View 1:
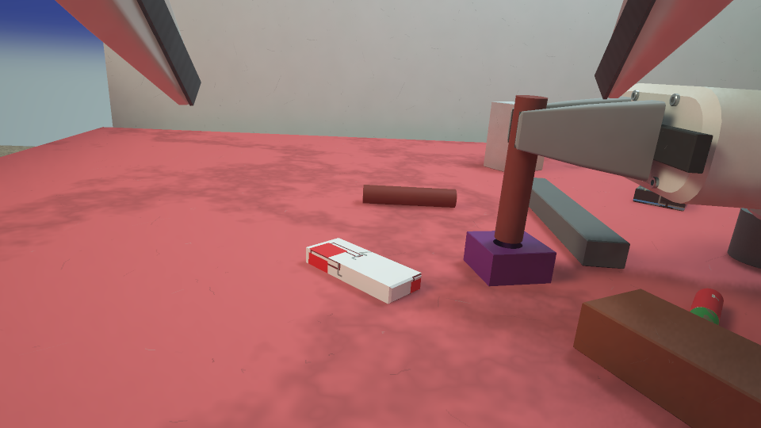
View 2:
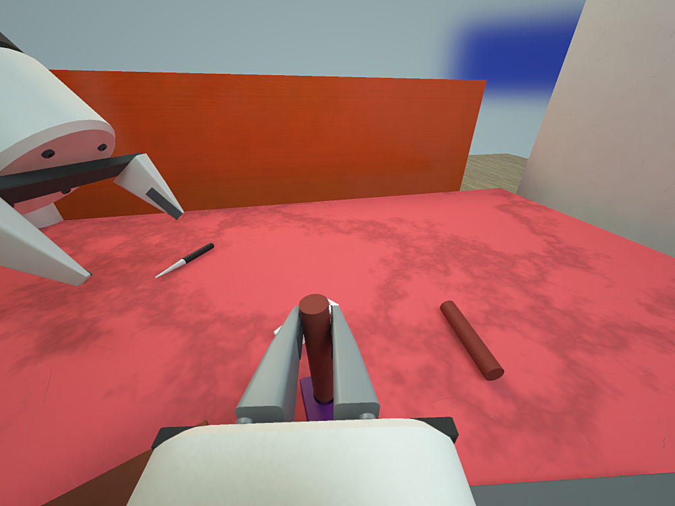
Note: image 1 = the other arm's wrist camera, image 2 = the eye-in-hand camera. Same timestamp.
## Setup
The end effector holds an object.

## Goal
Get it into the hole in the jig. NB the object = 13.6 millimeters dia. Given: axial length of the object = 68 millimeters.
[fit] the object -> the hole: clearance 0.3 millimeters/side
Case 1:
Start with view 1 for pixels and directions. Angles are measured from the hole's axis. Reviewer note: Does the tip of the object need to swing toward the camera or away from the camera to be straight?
The tip needs to swing 3° toward the camera.

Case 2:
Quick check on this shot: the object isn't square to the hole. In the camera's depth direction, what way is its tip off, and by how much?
Away from the camera, 3°

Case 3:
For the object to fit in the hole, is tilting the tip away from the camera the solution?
No
